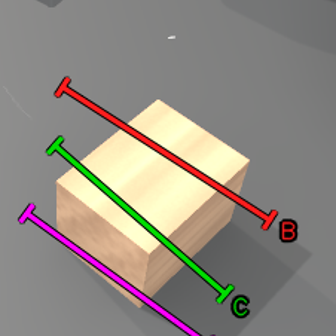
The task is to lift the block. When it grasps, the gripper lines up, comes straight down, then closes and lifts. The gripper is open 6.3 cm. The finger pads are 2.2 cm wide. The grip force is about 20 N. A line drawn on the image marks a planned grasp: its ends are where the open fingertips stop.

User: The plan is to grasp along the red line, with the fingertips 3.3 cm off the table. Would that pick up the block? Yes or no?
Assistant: No
